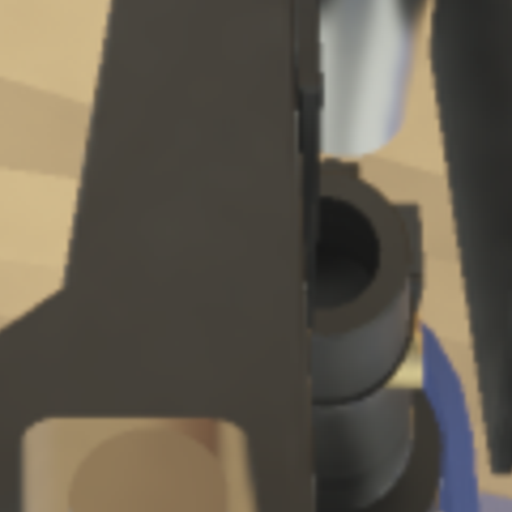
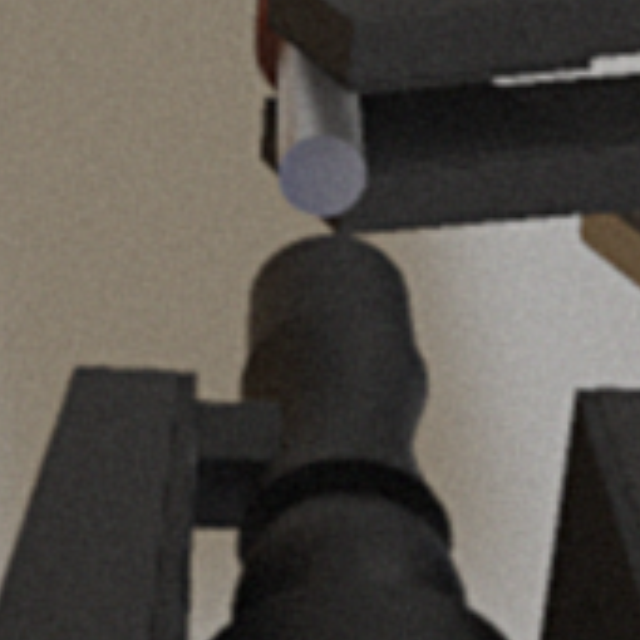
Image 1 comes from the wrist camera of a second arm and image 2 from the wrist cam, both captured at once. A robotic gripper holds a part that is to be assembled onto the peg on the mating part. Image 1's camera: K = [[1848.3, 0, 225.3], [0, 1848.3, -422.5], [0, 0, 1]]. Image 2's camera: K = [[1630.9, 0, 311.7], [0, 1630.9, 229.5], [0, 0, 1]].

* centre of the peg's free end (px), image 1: (344, 94)
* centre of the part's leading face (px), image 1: (323, 251)
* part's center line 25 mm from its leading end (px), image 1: (328, 373)
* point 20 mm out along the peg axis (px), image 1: (327, 222)
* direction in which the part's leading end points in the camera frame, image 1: [-0.06, -0.67, -0.74]
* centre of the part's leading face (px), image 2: (328, 302)
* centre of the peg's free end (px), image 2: (321, 176)
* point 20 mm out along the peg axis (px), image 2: (327, 272)
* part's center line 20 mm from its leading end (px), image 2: (338, 455)
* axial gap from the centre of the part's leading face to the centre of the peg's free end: 25.3 mm
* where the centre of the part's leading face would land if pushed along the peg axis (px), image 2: (321, 176)
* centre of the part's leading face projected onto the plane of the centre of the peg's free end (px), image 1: (344, 94)
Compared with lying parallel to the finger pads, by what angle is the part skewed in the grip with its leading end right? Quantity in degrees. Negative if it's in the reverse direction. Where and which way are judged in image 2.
-1
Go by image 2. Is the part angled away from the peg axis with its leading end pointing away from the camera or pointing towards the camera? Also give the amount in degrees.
4° towards
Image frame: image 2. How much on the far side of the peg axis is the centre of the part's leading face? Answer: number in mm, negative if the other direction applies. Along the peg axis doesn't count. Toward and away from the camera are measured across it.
0.0
